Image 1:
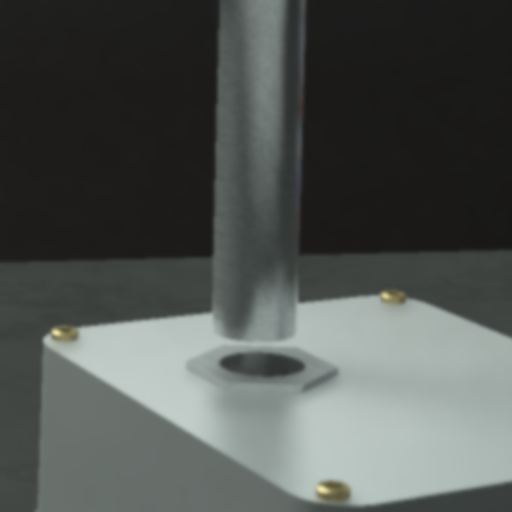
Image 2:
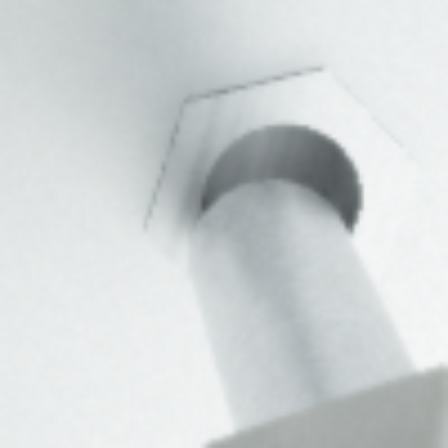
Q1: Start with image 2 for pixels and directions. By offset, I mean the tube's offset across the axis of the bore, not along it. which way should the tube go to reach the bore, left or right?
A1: right

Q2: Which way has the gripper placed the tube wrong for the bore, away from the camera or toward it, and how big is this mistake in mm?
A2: Away from the camera, 2.9 mm.
